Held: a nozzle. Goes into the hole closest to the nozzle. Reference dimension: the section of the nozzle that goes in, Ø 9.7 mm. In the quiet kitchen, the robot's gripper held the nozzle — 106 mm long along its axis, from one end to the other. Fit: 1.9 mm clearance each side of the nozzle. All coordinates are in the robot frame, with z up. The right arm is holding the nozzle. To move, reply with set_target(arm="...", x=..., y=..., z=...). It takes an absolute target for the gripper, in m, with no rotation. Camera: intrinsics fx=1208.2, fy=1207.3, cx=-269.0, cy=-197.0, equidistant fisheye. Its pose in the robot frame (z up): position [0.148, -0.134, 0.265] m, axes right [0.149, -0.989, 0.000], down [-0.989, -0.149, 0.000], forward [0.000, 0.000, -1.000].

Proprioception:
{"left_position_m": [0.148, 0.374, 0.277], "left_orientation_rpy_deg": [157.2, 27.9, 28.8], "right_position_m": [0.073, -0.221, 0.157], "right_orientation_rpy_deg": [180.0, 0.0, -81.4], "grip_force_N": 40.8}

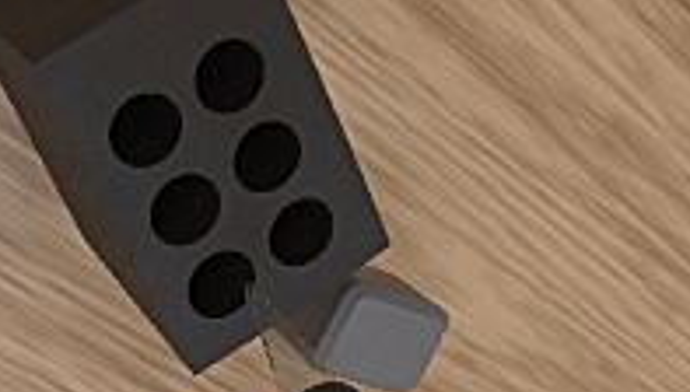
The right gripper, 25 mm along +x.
set_target(arm="right", x=0.098, y=-0.221, z=0.157)

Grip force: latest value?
40.8 N

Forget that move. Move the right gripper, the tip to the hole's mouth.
set_target(arm="right", x=0.072, y=-0.217, z=0.155)
